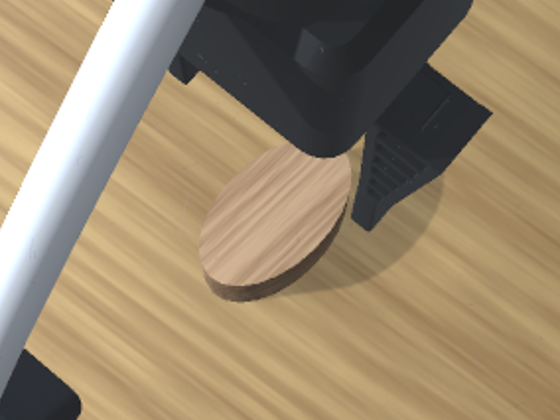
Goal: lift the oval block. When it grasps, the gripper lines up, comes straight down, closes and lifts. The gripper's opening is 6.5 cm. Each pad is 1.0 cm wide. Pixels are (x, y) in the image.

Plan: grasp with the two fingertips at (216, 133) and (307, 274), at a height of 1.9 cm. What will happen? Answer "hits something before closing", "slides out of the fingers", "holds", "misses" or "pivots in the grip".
holds
